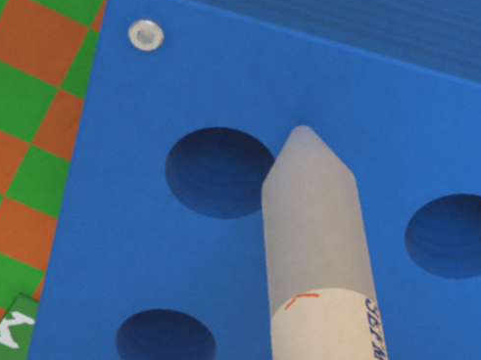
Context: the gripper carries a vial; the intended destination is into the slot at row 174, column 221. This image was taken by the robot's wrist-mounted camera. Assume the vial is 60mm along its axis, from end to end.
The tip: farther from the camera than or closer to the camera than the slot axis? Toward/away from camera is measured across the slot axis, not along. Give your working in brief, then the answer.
Tip at (302, 134), slot at (221, 174)
Gap along the axis ≈ 1.4 mm
Pushed straight in, it lands at (302, 127)
Its miss has a component of 56.6 px closer to the camera
Scale that way ≈ 6.35 px/mm
Offset = 56.6 / 6.35 = 8.9 mm
=> closer

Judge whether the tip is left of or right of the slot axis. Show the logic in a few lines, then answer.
Tip at (302, 134), slot at (221, 174)
Gap along the axis ≈ 1.4 mm
Pushed straight in, it lands at (302, 127)
Its miss has a component of 73.8 px right
Scale that way ≈ 7.82 px/mm
Offset = 73.8 / 7.82 = 9.4 mm
=> right

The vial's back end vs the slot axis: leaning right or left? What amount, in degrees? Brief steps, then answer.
Tip at (302, 134)
30 mm back along its center line: (326, 329)
If it were straight, that would be at (288, 303)
The difference has a component of 41.8 px right
At about 9.9 px/mm, that's 41.8 / 9.9 = 4.2 mm
Its back end leans asin(4.2 / 30) = 8° that way, so its tip points left
=> right, 8 degrees

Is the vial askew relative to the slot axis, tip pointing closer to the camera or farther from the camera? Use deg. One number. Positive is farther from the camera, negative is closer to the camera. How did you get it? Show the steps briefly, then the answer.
Tip at (302, 134)
30 mm back along its center line: (326, 329)
If it were straight, that would be at (288, 303)
The difference has a component of 24.1 px farther from the camera
At about 7.25 px/mm, that's 24.1 / 7.25 = 3.3 mm
Its back end leans asin(3.3 / 30) = 6° that way, so its tip points closer to the camera
=> -6
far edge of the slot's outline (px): (216, 218)
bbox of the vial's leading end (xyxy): [291, 125, 313, 142]
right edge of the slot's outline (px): (278, 181)
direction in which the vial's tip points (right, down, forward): [-0.10, -0.64, 0.77]
